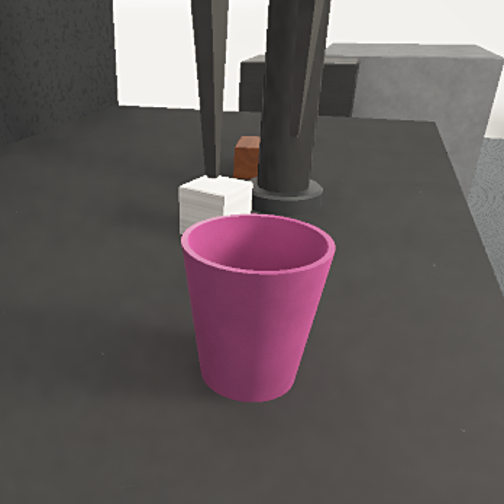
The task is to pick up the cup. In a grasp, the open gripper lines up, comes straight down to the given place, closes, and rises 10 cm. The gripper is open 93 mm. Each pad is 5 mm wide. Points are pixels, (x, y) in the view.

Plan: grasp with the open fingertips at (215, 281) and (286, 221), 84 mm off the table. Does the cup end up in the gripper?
Yes
